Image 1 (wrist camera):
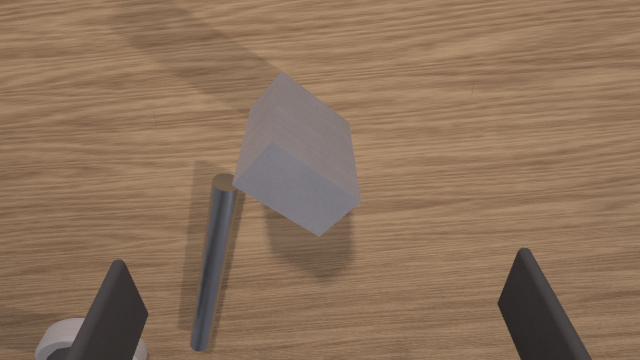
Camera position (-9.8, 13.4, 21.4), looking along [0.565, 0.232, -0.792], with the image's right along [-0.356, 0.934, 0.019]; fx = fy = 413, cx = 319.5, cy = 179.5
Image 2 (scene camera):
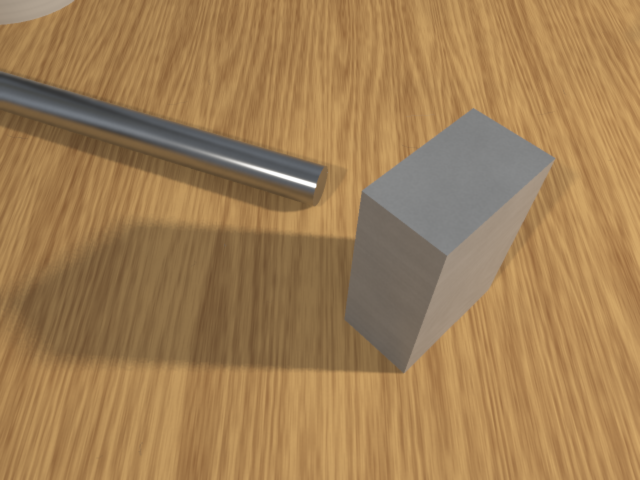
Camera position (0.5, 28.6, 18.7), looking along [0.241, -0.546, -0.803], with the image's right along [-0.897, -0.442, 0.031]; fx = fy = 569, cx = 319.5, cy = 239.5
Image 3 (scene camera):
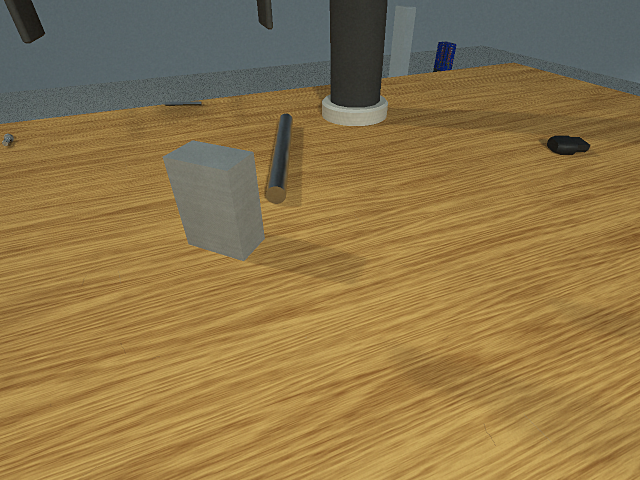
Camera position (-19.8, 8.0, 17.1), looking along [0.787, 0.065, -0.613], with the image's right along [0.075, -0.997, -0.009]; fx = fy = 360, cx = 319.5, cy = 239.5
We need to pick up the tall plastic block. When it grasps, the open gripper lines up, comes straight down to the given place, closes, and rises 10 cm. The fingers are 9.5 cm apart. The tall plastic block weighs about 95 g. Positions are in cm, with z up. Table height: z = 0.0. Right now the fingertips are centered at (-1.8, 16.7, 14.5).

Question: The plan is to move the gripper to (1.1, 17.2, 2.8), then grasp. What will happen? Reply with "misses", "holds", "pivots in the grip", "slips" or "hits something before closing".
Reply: holds

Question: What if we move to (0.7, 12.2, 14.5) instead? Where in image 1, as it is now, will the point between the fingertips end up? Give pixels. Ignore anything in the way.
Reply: (133, 301)

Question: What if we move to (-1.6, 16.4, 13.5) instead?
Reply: (310, 252)

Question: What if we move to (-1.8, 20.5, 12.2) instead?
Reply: (430, 248)
